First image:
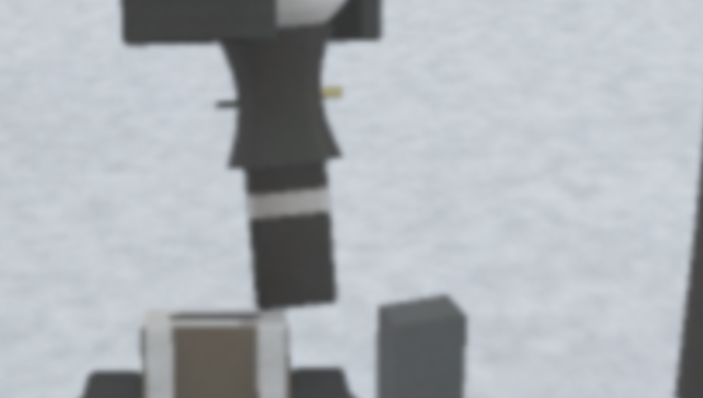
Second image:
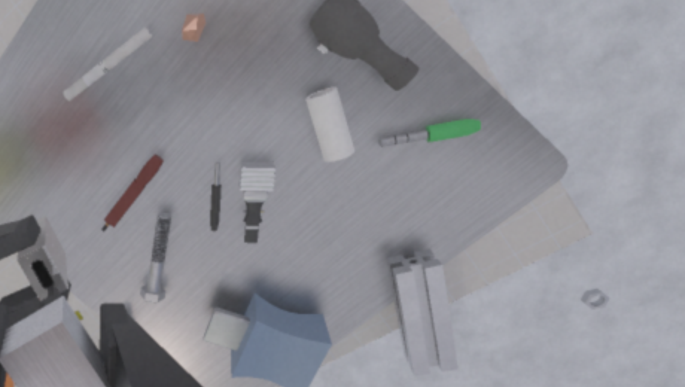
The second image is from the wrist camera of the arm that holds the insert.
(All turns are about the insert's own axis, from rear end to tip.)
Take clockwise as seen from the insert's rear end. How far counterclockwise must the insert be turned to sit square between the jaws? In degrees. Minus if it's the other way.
-31.6
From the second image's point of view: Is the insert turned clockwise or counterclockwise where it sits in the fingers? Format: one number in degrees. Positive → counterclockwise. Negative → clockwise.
+31.6
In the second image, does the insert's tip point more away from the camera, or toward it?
away
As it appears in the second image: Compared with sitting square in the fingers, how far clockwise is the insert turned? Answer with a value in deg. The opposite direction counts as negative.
-31.6
